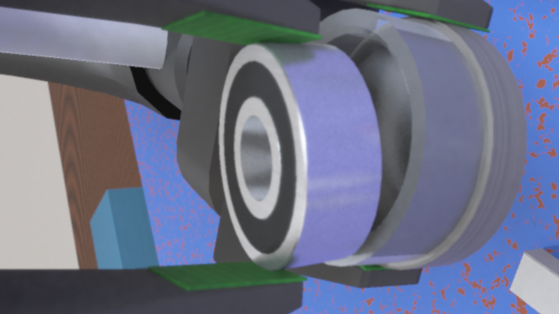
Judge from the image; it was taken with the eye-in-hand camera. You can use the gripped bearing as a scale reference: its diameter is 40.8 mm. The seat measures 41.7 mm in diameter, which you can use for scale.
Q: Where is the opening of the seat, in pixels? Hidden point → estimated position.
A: x=335, y=137

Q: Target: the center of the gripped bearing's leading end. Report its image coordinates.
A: x=323, y=153

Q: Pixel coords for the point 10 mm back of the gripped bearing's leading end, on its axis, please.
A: x=274, y=157

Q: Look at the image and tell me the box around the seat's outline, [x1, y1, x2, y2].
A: [280, 32, 406, 242]

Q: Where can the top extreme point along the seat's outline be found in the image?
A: x=343, y=32

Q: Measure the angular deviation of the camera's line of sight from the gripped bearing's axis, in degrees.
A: 62.6

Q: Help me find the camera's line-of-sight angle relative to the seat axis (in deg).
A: 54.0

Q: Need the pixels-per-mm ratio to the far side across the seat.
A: 3.0

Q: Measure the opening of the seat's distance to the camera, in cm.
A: 12.2 cm

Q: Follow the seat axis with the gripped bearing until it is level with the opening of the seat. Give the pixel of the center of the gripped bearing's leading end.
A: x=341, y=154

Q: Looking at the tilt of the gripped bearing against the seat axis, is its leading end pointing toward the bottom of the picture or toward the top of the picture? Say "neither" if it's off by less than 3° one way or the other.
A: up

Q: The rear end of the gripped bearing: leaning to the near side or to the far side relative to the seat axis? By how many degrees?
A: 7.2° to the far side

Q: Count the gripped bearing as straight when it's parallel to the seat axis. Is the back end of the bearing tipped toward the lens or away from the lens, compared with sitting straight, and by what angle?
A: Away from the lens, 7.2°

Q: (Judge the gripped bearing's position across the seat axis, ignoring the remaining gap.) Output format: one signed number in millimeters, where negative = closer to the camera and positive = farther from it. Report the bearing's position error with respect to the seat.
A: -2.5

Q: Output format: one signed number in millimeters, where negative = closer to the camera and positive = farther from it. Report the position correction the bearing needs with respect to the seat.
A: 2.5
